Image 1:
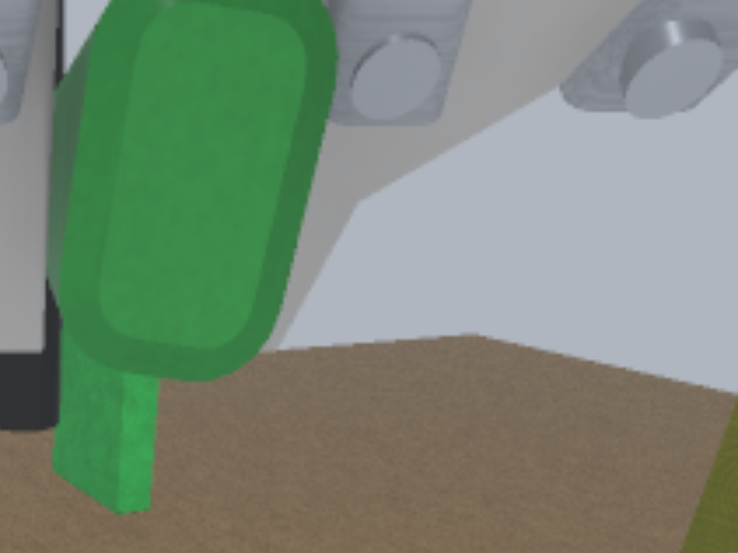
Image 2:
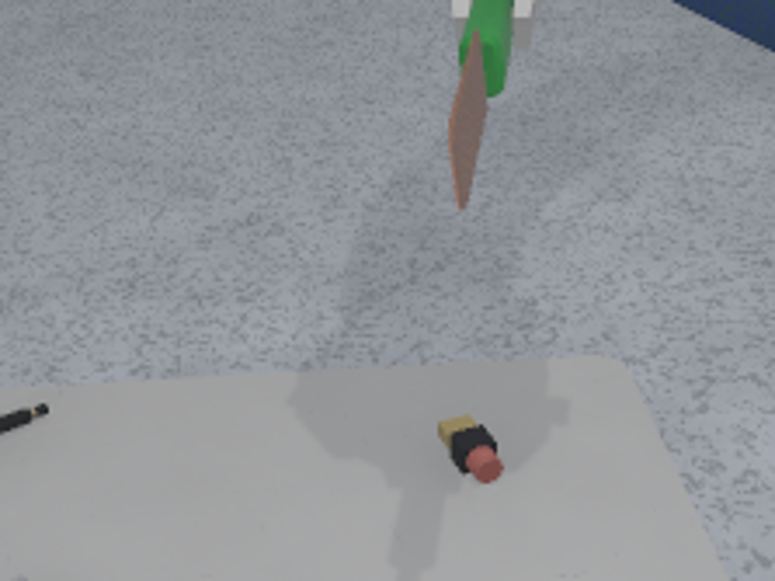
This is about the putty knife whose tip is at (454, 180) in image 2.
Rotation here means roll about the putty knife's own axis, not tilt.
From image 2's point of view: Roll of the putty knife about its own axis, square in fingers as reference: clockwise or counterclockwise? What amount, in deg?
7.4 degrees counterclockwise
